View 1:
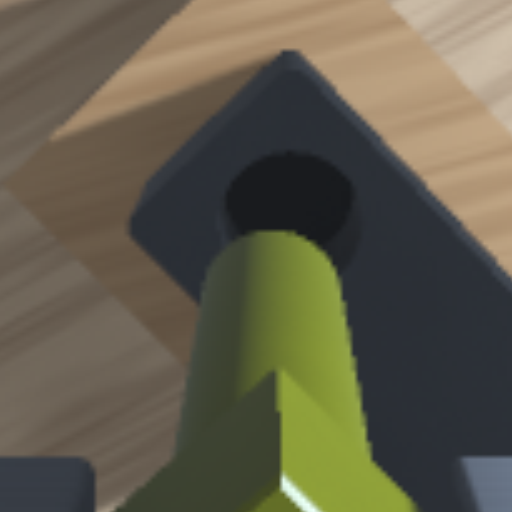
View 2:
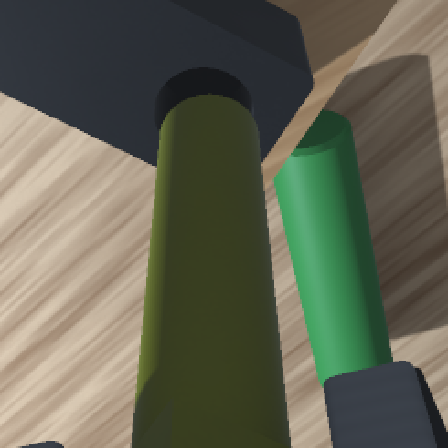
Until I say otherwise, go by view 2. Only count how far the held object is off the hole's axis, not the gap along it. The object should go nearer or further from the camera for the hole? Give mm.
Further, 6 mm.
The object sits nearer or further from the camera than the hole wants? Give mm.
Nearer, 6 mm.
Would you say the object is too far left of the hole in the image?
No
